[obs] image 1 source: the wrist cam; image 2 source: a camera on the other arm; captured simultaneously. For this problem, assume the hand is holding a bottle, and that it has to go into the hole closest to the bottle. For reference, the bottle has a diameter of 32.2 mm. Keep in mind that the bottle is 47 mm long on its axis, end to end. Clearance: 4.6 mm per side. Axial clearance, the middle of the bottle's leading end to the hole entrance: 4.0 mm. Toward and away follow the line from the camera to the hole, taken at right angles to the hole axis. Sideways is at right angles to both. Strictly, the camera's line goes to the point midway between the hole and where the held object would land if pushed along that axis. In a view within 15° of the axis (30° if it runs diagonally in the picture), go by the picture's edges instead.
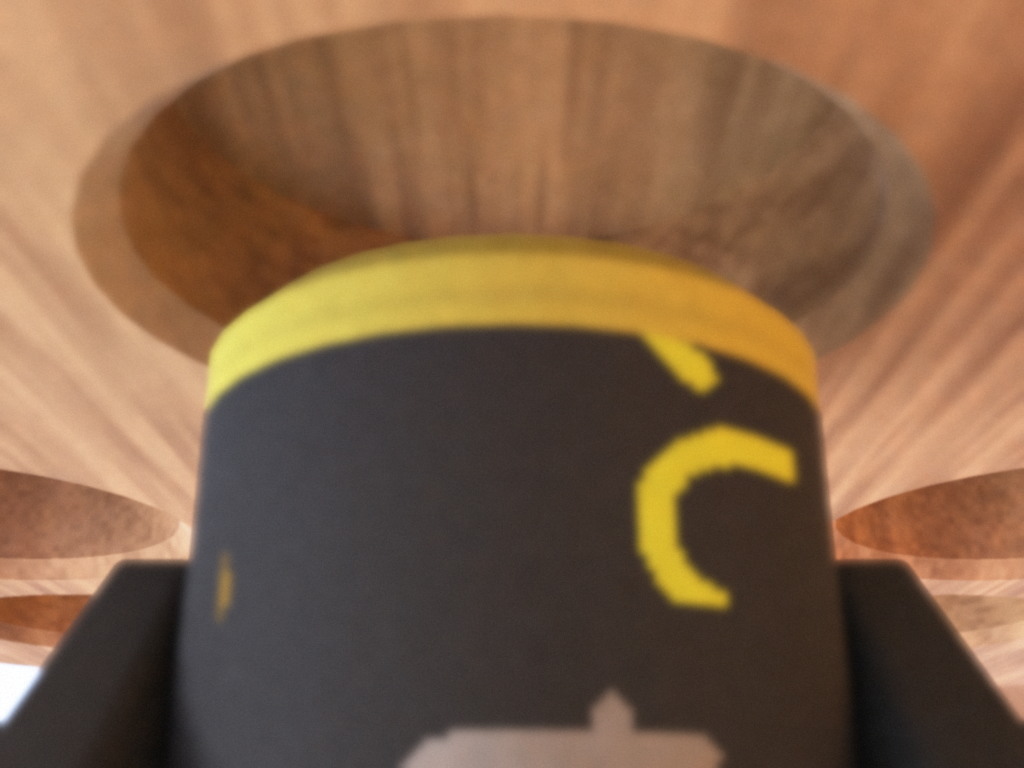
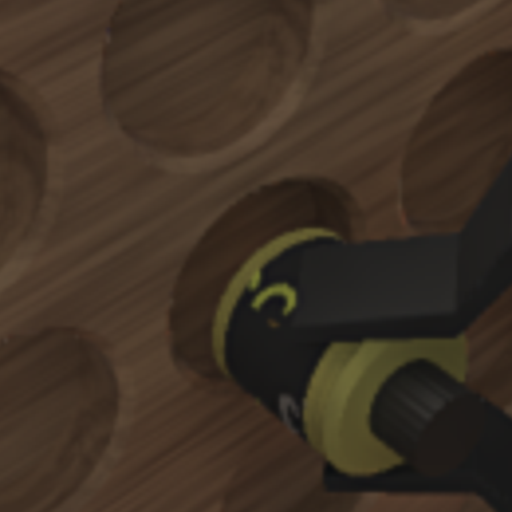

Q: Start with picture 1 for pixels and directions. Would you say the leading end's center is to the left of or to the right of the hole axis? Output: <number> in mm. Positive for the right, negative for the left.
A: +0.5
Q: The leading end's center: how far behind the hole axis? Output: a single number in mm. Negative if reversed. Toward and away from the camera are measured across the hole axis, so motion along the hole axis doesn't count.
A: +1.2
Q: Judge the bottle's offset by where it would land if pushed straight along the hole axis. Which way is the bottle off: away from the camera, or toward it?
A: away
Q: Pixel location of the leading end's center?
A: x=512, y=358
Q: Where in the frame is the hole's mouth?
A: x=504, y=283
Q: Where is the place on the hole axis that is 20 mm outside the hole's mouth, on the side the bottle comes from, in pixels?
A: x=503, y=648
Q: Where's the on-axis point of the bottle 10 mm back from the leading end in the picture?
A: x=512, y=536
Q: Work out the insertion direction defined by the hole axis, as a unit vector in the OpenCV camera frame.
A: [0.00, -0.93, 0.37]
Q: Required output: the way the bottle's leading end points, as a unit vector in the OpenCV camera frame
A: [0.00, -0.93, 0.37]
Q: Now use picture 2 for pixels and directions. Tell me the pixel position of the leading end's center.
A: x=279, y=303
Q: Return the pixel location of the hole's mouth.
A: x=271, y=287
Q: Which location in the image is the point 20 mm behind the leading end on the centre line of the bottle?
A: x=349, y=356
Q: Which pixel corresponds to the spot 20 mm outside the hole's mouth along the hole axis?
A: x=339, y=340
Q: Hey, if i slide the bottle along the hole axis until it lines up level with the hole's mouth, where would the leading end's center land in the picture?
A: x=266, y=292
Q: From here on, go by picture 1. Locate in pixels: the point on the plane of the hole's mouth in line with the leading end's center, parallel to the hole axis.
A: x=512, y=293
